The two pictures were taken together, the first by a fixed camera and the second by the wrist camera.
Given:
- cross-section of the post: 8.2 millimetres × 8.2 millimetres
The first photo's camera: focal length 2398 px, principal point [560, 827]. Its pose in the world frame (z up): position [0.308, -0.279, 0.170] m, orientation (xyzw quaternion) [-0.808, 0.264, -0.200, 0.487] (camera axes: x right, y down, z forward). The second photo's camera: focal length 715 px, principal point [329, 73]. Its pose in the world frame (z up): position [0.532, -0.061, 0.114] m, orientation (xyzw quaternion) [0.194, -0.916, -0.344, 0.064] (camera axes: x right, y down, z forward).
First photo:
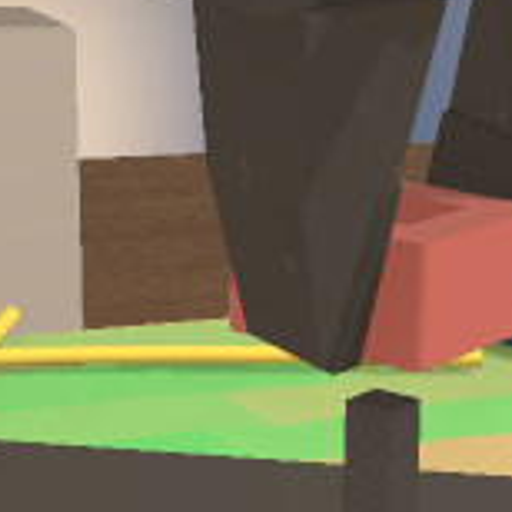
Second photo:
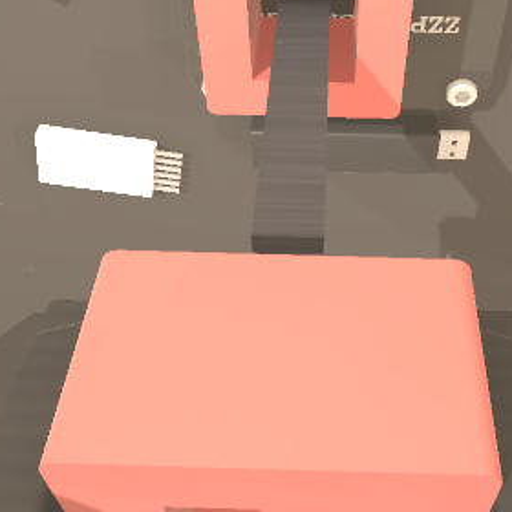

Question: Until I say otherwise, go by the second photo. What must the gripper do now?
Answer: It's lined up and straight, so push it straight on.
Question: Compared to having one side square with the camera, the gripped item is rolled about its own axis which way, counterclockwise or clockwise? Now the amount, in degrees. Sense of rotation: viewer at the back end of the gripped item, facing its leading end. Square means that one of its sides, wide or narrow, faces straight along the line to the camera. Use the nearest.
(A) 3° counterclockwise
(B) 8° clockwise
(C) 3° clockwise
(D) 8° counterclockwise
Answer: A
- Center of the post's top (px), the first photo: [383, 399]
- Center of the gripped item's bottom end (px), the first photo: [384, 329]
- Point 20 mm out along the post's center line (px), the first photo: [388, 265]
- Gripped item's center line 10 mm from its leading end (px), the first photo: [386, 260]
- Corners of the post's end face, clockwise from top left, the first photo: [345, 400], [375, 388], [421, 398], [391, 410]
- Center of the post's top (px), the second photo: [288, 258]
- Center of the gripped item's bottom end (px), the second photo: [289, 346]
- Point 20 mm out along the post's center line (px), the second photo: [275, 440]
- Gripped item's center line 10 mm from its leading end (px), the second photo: [282, 448]
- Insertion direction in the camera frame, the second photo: [0.02, -0.66, 0.75]
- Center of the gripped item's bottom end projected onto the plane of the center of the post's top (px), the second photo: [294, 257]
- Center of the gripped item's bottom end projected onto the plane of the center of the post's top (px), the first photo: [381, 400]
